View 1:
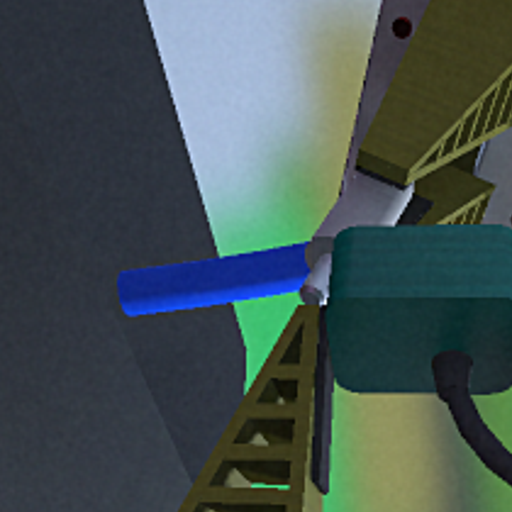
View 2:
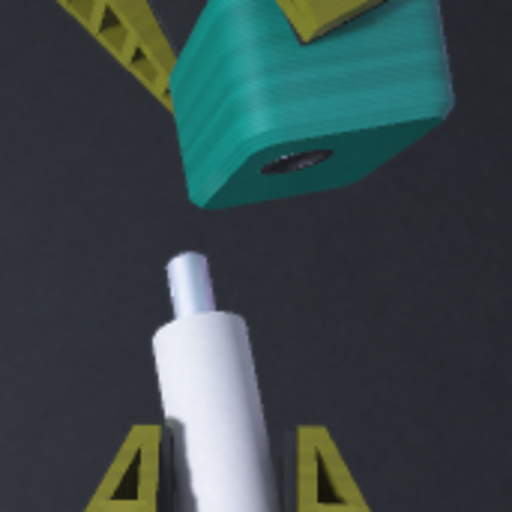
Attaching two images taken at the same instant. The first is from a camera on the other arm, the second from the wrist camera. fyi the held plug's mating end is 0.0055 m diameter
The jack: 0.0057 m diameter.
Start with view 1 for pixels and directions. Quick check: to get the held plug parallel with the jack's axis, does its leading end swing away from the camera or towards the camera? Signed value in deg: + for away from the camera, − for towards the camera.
+4
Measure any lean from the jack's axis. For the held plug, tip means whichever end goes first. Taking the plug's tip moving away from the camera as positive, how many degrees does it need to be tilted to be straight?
4°
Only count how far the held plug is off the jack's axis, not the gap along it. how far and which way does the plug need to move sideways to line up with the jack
24.3 mm right
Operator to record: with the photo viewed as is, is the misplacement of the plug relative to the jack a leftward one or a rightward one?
Leftward
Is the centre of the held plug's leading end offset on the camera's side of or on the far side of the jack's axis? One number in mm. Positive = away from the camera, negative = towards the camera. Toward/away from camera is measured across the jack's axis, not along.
+9.7
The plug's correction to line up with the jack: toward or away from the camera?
Toward
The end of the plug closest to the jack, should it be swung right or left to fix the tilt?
It should be swung right.
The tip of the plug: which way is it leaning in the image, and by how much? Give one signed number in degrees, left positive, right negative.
19°
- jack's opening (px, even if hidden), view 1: (450, 287)
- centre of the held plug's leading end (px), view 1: (310, 300)
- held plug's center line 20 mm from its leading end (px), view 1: (352, 234)
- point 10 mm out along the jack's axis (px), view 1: (449, 245)
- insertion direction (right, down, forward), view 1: [-0.07, 0.81, -0.58]
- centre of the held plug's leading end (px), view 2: (185, 259)
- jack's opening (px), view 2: (296, 162)
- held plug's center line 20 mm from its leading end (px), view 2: (210, 396)
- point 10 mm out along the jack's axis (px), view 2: (311, 253)
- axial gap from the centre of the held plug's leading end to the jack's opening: 4.3 mm
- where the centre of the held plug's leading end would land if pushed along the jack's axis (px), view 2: (179, 227)
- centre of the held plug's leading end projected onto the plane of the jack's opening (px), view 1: (308, 318)
